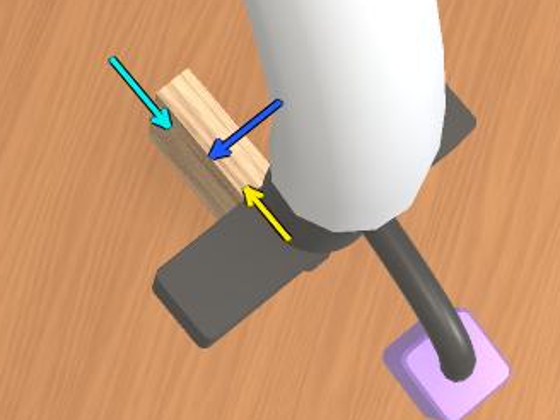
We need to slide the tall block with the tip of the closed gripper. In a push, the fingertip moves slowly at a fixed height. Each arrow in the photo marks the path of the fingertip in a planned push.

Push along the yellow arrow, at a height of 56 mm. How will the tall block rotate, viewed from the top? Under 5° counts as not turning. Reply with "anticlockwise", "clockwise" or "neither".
neither
